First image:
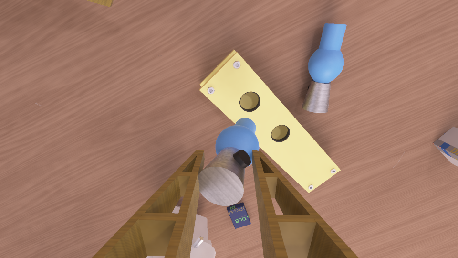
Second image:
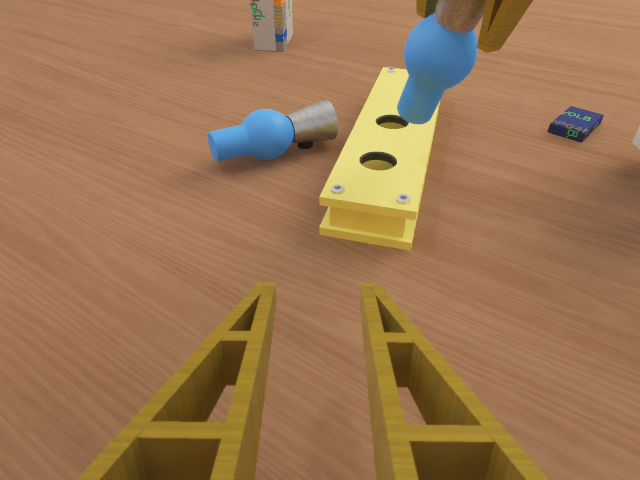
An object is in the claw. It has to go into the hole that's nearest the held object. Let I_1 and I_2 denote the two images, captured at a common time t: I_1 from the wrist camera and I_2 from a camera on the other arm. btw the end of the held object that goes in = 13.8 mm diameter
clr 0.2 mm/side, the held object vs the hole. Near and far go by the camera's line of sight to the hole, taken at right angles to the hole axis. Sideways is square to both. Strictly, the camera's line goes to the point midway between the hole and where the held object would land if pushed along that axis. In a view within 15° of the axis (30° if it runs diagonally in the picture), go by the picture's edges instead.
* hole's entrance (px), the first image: (250, 102)
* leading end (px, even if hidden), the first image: (245, 127)
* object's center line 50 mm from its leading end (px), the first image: (225, 172)
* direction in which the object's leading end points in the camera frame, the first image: [0.25, -0.42, 0.87]
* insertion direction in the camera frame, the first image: [-0.11, -0.44, 0.89]
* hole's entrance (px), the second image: (378, 160)
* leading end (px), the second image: (413, 111)
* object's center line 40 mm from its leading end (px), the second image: (457, 14)
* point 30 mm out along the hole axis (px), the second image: (384, 88)
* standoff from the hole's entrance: 21 mm
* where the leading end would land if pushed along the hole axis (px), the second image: (407, 161)
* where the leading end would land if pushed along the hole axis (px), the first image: (240, 114)
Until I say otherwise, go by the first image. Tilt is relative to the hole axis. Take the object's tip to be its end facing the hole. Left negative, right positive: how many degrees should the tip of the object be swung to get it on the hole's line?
-18°
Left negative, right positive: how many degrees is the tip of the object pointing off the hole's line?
18°
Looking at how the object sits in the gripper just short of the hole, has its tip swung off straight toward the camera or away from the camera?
Its tip has swung 10° away from the camera.
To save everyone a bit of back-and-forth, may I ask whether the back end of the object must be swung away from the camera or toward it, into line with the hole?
Away
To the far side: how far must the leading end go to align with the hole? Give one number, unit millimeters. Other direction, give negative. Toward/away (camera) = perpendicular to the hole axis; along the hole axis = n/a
-5
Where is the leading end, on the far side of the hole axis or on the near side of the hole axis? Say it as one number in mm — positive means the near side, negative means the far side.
-5
